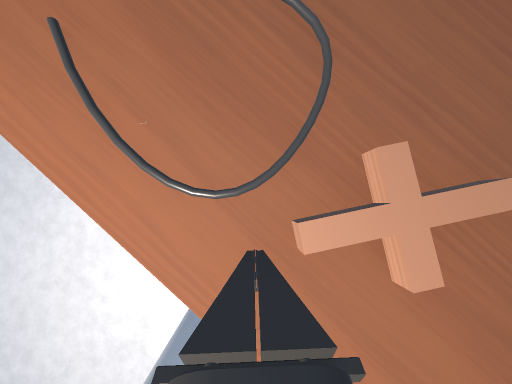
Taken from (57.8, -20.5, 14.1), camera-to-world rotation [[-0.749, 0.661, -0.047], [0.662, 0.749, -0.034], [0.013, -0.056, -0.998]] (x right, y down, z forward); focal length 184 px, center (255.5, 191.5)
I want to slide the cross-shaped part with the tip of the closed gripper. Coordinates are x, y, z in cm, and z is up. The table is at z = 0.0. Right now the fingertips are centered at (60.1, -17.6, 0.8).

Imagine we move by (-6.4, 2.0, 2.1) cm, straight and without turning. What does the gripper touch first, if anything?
The cross-shaped part

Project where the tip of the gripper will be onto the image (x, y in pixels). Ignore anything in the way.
(356, 219)
